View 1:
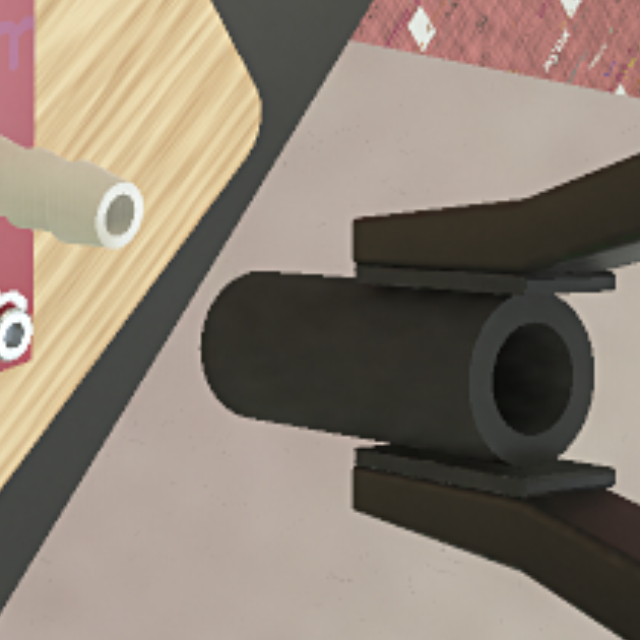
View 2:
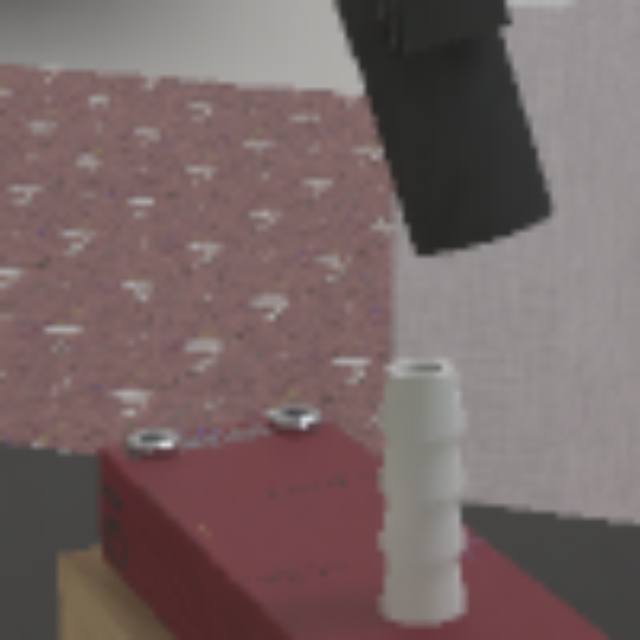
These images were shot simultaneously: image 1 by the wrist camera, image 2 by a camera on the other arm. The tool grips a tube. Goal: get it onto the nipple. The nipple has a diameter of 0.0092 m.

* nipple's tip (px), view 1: [120, 215]
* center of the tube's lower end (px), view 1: [258, 344]
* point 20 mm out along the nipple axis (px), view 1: [269, 261]
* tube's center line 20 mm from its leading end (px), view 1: [394, 361]
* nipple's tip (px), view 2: [421, 368]
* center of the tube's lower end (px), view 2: [485, 234]
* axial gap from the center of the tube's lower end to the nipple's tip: 17.0 mm
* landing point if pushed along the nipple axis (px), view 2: [485, 392]
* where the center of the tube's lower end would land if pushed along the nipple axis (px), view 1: [134, 300]
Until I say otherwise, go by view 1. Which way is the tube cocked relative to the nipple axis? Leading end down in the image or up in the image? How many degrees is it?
8.1° down
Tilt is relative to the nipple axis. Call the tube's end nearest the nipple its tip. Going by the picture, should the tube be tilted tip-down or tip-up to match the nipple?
tip-up
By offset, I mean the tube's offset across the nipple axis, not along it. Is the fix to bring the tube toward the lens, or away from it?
Toward the lens, 6.6 mm.
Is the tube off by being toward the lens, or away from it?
Away from the lens, 6.6 mm.
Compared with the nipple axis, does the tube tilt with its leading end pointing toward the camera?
no
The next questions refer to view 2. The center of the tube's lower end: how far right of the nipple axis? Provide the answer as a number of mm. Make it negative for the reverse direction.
6.6
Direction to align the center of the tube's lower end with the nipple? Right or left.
left
